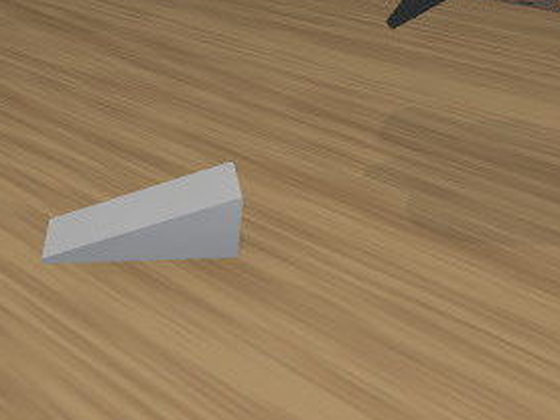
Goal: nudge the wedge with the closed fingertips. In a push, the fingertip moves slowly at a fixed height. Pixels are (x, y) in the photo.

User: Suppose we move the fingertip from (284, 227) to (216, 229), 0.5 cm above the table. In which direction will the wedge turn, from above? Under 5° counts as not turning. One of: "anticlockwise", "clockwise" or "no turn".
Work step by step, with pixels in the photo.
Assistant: In the photo, it goes mostly left.
The center of mass is at (166, 220). Projected to the push's height, it's at (166, 230).
The push's line passes through the center of mass.
Pushing left, through the center of mass, slides it with almost no turn.
Answer: no turn
